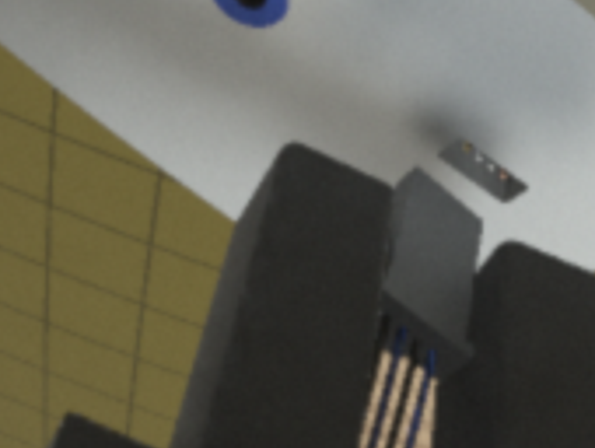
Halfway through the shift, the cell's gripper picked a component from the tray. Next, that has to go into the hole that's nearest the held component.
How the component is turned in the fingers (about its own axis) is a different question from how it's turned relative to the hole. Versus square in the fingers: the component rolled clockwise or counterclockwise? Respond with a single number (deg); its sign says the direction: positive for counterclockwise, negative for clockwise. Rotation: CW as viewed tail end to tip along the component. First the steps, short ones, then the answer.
Across its tip, its midline runs from (404, 174) to (472, 231)
Square in the fingers, that would run from (398, 182) to (479, 224)
So it's rolled about 14° clockwise
Final answer: -14

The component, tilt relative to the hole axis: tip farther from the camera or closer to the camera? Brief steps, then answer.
If it were straight, the component would be seen about 48° from end-on
It's seen about 32° from end-on
Its tail end leans 48 - 32 = 16° closer to the camera, so its tip points farther from the camera
Final answer: Farther

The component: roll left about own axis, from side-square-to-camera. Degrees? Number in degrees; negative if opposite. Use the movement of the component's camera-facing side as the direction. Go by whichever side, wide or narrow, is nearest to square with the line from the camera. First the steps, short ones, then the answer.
Across its tip, its midline runs from (404, 174) to (472, 231)
Square to the camera, that would run from (393, 193) to (484, 213)
So it's rolled about 32° right
Final answer: -32

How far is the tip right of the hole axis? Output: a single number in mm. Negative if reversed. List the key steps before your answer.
Tip at (439, 203), hole at (483, 171)
Gap along the axis ≈ 5.0 mm
Pushed straight in, it lands at (446, 174)
Its miss has a component of 35.3 px left
Scale that way ≈ 8.25 px/mm
Offset = 35.3 / 8.25 = 4.3 mm
Final answer: -4.3

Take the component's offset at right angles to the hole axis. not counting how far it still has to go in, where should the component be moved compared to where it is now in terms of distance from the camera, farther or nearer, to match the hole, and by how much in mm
nearer, 2.0 mm

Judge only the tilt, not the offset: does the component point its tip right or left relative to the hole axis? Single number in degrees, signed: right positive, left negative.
-1
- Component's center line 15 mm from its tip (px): (423, 273)
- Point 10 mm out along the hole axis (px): (470, 231)
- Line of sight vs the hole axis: 46 degrees
